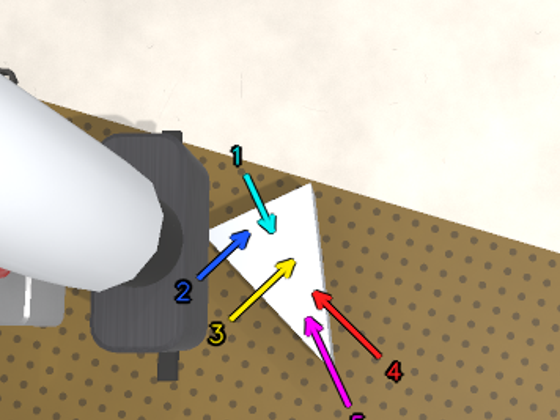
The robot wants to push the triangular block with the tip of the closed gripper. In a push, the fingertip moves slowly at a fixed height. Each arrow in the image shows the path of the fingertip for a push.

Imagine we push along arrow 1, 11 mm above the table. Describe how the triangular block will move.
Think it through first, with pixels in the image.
The push goes from (246, 176) to (271, 230).
In the image, it goes mostly down.
The center of mass is at (285, 265).
The push's line passes through the center of mass.
Pushing down, through the center of mass, slides it with almost no turn.
Answer: It slides along with almost no turn.
